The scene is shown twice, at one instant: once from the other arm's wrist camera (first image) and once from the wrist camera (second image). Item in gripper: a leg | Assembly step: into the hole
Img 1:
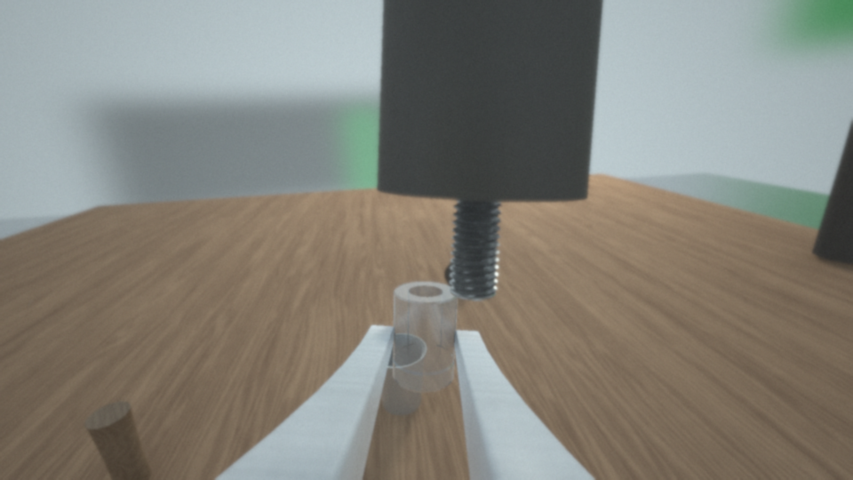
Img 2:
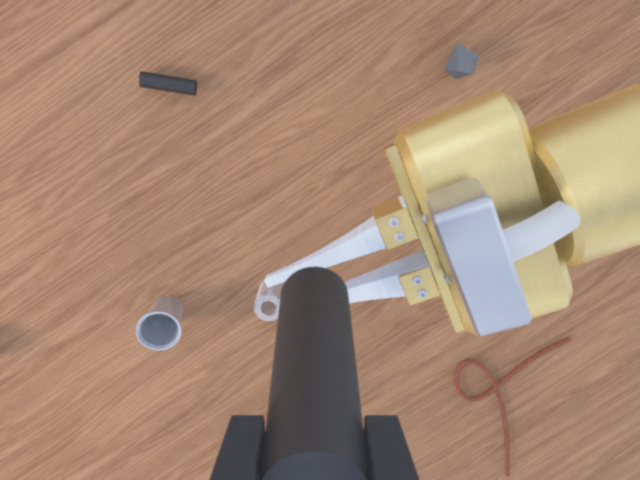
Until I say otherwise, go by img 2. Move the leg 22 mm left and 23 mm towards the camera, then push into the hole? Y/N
No. That move goes the wrong way. Move the leg 22 mm left and 23 mm away from the camera. Then guide it straight in.

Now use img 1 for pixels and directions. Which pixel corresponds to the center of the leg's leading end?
(472, 293)

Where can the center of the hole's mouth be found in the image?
(425, 291)

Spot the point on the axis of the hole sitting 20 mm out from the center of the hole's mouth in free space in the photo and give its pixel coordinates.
(428, 213)

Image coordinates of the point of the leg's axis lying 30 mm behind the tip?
(483, 105)

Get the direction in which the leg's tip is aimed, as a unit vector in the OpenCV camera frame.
[-0.03, 0.98, 0.19]

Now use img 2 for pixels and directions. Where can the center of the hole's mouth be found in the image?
(268, 308)

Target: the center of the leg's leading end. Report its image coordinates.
(314, 283)

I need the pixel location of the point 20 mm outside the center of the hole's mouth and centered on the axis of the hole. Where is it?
(264, 327)

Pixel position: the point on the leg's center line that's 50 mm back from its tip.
(314, 335)

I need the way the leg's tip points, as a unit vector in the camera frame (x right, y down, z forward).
[0.00, -0.30, 0.95]

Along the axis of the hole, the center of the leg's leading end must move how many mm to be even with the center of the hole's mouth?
11 mm

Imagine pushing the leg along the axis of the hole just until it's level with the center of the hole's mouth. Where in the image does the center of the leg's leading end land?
(314, 274)

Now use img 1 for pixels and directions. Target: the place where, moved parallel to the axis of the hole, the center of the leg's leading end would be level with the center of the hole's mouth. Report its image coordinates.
(469, 352)
